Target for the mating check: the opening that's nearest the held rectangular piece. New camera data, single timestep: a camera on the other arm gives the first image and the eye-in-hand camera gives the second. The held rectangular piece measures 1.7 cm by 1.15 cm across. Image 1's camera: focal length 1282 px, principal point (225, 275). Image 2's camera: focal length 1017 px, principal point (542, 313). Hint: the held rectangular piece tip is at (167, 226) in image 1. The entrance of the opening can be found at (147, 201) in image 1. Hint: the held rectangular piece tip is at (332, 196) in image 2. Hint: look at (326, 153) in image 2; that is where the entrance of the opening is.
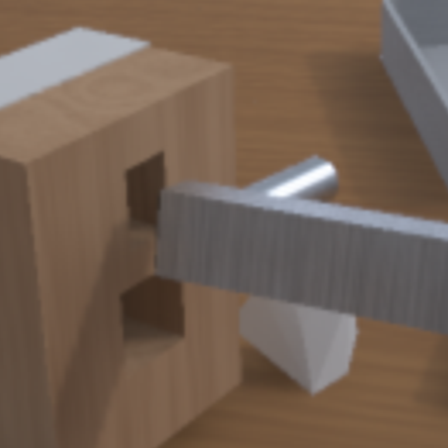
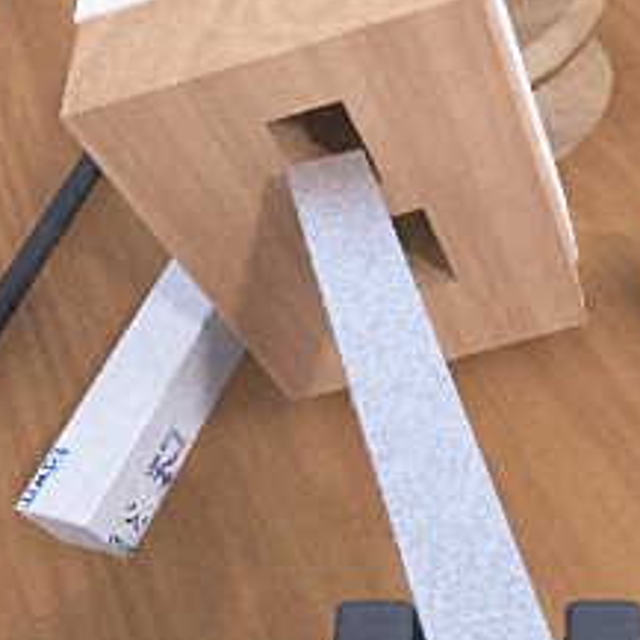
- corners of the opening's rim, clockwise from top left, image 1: (124, 170), (164, 150), (168, 229), (130, 252)
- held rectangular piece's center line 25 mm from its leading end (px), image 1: (284, 248)
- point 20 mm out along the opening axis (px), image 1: (228, 225)
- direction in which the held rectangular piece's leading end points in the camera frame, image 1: [-0.91, -0.18, 0.38]
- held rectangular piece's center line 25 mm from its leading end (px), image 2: (371, 312)
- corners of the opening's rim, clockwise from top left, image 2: (264, 122), (342, 100), (384, 182), (312, 202)
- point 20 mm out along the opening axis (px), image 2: (329, 250)
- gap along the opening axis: 5.4 mm
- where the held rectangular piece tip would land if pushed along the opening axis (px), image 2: (331, 172)
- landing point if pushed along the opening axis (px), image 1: (145, 219)
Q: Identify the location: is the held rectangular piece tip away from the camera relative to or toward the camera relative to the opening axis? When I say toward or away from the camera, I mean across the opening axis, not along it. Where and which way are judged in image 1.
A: away
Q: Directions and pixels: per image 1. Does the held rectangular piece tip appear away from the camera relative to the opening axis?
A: yes
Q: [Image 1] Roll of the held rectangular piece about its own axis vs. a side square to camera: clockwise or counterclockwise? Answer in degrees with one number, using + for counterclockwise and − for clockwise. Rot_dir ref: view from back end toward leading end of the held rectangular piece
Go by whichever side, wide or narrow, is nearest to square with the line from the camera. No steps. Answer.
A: 16
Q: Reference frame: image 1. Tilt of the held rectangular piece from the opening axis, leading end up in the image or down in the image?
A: down
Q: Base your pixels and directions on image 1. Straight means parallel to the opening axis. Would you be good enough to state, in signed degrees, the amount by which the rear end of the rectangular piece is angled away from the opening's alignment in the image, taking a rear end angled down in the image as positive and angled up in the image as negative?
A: -6°
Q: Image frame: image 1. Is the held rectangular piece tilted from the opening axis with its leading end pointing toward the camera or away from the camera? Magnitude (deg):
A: 10° toward
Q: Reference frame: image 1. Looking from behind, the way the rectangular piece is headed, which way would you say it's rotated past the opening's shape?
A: Clockwise.
